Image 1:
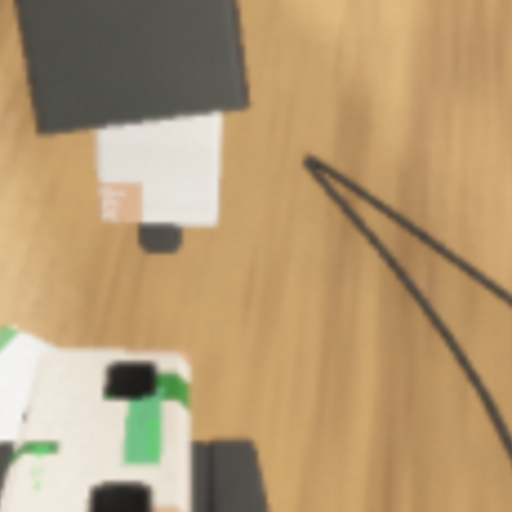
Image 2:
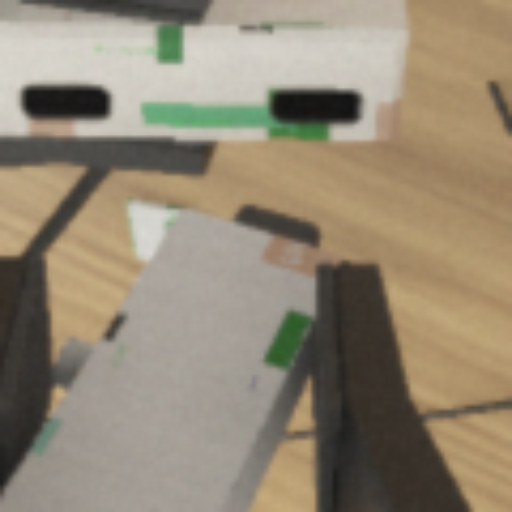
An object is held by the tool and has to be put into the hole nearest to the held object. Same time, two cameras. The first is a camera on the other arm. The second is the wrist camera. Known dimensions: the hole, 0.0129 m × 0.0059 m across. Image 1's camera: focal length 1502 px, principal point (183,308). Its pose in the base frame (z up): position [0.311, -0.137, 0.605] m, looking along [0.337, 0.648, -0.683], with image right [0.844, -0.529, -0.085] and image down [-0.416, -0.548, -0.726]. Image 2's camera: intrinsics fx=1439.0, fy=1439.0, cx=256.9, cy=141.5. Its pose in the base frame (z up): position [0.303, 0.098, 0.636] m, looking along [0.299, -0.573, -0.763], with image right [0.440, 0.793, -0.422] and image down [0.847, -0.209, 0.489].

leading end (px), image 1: (162,225)
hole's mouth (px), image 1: (131,379)
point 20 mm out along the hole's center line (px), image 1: (129,226)
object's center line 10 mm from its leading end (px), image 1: (163,154)
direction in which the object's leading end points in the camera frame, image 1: [-0.02, 0.78, 0.63]
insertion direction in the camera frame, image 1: [0.00, 0.95, 0.32]
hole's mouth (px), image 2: (316,107)
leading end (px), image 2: (280,226)
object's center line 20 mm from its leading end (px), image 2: (226,326)
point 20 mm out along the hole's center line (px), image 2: (319,196)
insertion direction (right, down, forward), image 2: [0.01, -0.62, 0.78]
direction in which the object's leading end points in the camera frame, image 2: [0.35, -0.59, 0.72]
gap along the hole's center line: 21.6 mm
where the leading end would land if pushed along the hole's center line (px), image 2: (280,128)
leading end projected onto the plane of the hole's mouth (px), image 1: (163,394)

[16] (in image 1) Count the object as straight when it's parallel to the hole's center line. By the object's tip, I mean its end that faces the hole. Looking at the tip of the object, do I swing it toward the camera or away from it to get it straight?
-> Toward

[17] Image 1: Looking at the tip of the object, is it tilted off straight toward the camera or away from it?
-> Away

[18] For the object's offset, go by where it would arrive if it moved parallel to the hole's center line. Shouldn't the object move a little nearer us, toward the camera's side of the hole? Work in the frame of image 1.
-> No

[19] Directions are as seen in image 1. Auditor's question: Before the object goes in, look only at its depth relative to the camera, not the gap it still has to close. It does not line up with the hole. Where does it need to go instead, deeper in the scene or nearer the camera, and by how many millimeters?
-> Deeper in the scene, 5.3 mm

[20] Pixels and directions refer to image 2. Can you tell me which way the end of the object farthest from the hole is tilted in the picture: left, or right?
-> Left

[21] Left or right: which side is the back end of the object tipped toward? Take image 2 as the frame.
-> Left
